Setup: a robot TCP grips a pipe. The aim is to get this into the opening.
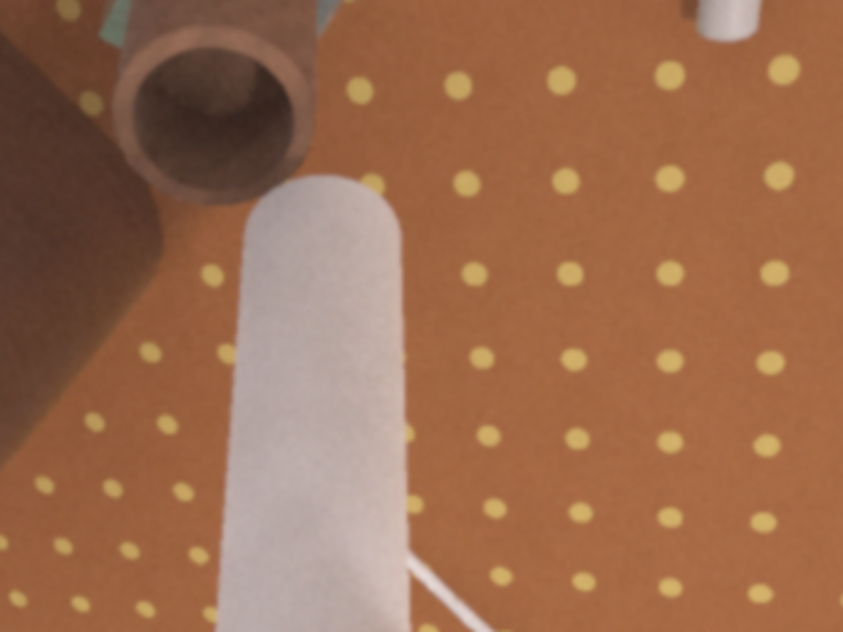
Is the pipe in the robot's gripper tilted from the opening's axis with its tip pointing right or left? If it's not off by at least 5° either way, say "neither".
neither

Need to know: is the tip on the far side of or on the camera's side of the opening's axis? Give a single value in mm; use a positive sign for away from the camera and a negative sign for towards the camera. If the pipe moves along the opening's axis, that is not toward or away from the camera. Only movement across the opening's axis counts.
+14.4

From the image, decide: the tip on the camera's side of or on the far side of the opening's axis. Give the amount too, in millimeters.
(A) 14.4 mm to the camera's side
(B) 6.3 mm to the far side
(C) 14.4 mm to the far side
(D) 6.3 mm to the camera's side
C

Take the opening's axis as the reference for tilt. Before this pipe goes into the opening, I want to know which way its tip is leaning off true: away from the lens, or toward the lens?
Toward the lens

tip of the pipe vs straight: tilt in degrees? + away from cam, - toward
-2.0°
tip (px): [322, 240]
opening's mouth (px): [213, 122]
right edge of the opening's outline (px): [294, 126]
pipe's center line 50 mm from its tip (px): [316, 497]
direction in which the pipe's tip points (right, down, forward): [0.04, -0.80, 0.60]
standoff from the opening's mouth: 6.3 mm
